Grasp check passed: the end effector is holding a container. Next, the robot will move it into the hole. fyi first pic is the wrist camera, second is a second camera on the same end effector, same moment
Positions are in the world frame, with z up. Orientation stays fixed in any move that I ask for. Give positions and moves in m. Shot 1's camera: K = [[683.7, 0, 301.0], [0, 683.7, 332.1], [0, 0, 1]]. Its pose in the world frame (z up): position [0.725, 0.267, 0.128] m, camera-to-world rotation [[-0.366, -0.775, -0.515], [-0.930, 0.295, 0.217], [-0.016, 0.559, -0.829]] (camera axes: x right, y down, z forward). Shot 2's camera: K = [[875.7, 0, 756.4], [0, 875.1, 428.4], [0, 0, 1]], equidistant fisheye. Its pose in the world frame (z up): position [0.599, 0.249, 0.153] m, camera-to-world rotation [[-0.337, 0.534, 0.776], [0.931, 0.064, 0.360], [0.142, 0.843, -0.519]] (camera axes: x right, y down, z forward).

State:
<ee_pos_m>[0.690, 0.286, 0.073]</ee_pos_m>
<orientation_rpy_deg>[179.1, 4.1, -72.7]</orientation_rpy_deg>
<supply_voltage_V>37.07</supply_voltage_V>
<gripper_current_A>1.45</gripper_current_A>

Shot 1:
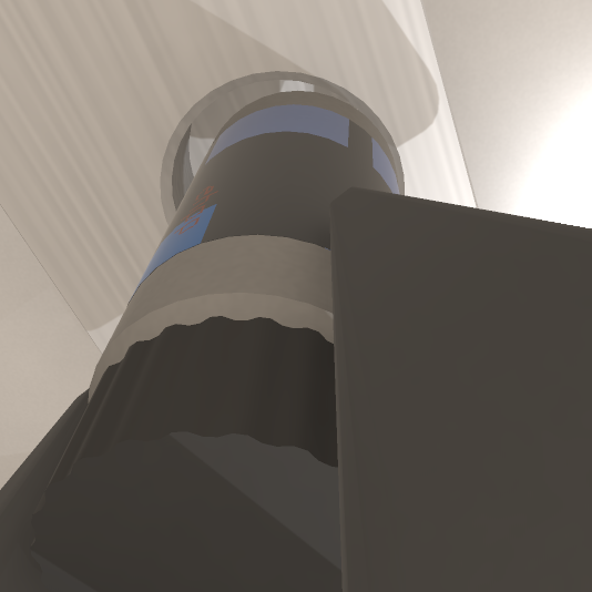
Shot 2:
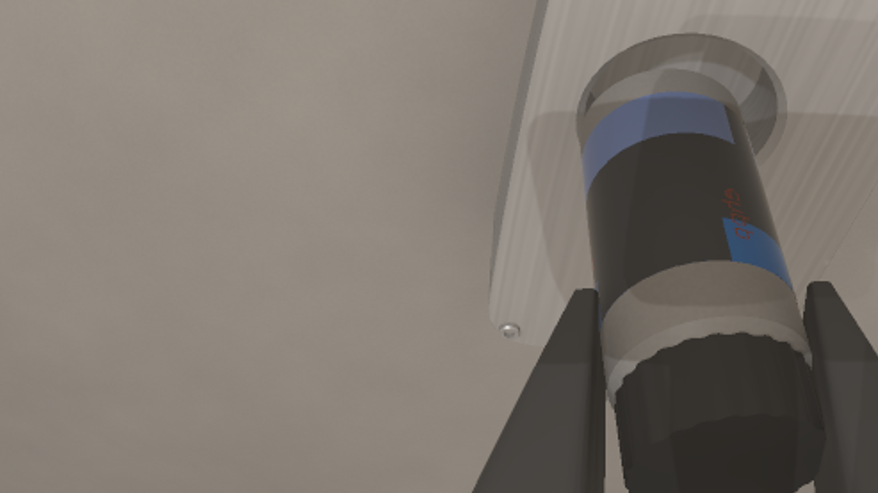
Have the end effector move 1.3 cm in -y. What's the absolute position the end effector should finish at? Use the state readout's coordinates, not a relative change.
[0.690, 0.273, 0.073]
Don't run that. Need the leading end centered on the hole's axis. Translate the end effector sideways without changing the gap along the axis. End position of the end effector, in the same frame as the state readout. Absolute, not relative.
[0.689, 0.290, 0.073]
